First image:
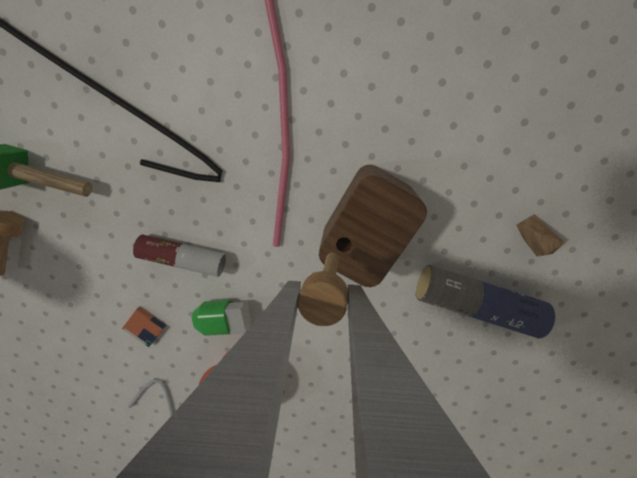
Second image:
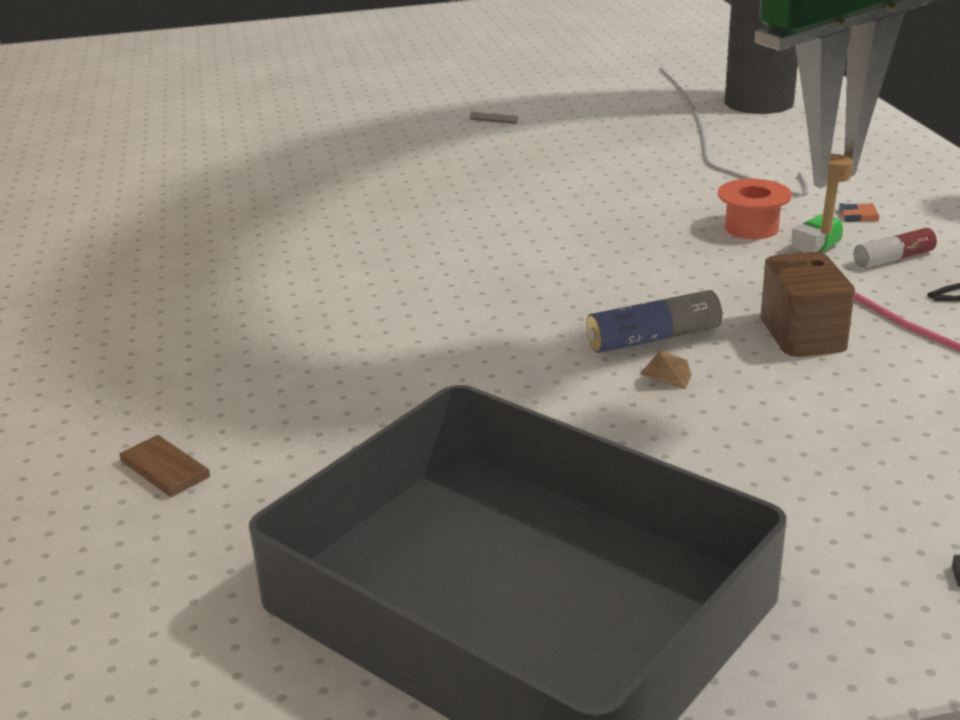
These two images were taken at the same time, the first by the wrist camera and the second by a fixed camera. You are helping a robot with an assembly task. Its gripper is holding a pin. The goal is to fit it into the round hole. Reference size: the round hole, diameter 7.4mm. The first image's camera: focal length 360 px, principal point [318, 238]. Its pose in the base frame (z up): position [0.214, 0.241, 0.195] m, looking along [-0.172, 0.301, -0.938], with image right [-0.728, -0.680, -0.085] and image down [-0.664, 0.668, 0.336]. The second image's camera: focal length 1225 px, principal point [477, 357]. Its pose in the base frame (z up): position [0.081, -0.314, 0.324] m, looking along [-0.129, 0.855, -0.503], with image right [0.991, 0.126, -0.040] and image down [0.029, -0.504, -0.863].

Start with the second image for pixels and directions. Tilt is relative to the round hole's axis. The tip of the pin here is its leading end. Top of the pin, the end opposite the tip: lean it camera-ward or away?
Camera-ward
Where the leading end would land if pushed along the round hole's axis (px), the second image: [822, 260]
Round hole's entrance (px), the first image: [343, 244]
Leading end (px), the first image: [332, 258]
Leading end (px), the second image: [825, 232]
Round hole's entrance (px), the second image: [817, 263]
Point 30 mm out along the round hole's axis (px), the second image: [823, 210]
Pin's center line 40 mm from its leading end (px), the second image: [836, 159]
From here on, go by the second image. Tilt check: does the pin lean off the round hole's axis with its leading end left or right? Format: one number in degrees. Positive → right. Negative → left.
-1
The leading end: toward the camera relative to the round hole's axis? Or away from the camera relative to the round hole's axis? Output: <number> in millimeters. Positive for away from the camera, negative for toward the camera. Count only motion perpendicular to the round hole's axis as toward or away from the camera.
4
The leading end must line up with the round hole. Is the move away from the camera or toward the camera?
Toward
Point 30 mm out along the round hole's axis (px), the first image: [342, 271]
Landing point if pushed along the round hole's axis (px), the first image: [334, 245]
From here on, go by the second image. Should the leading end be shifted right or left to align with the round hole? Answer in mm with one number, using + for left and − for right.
3
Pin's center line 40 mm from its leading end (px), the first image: [321, 305]
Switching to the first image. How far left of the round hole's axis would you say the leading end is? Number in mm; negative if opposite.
5
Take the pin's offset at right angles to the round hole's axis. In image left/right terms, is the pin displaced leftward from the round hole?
Yes
